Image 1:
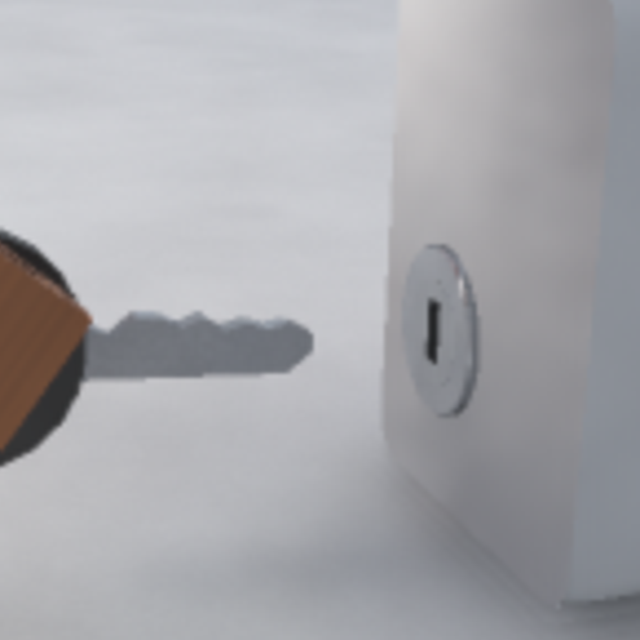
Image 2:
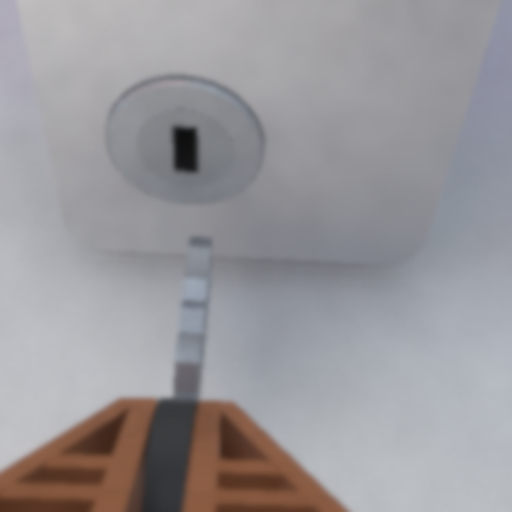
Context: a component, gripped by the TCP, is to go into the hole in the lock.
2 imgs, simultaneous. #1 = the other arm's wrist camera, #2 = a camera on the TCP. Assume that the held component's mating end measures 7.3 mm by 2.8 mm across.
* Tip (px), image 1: (309, 339)
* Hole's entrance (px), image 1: (433, 331)
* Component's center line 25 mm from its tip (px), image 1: (99, 346)
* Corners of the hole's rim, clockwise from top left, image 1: (429, 296), (440, 304), (437, 366), (426, 357)
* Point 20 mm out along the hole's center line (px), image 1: (279, 343)
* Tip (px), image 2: (201, 243)
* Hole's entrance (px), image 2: (185, 149)
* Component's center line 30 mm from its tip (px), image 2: (181, 447)
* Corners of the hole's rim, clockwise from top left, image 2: (171, 125), (197, 126), (198, 173), (173, 171)
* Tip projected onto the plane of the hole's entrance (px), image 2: (206, 144)
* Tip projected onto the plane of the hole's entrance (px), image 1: (443, 328)
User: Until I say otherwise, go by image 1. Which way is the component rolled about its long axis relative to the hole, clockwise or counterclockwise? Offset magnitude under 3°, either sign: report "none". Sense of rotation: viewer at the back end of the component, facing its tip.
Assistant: none
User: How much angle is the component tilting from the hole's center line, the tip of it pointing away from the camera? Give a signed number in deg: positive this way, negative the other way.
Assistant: -1
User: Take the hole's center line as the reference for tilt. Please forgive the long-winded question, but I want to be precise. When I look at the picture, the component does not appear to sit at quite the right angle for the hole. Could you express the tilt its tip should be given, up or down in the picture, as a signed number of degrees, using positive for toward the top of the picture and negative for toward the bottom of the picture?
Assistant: +3°
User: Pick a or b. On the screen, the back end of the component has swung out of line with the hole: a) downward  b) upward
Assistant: b
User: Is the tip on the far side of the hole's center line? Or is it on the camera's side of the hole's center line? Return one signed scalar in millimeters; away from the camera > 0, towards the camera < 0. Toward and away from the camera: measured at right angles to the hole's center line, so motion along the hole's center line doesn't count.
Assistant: -3.1
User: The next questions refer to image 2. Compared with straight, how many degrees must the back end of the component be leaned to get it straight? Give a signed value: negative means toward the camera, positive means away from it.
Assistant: +2°
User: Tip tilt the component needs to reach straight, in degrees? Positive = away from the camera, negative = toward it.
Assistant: -2°
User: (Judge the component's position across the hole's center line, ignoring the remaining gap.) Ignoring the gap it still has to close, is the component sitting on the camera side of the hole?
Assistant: Yes
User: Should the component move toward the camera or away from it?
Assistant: away
